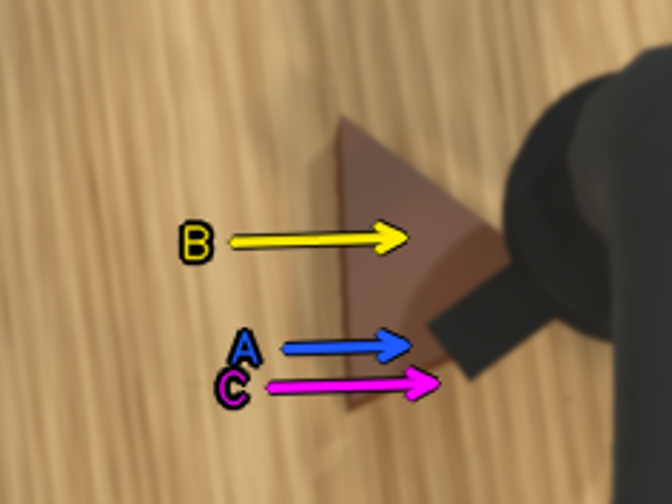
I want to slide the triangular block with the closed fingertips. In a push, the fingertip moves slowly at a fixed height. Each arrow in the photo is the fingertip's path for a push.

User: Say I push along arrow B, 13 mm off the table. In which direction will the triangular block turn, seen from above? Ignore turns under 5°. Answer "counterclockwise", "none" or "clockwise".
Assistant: clockwise
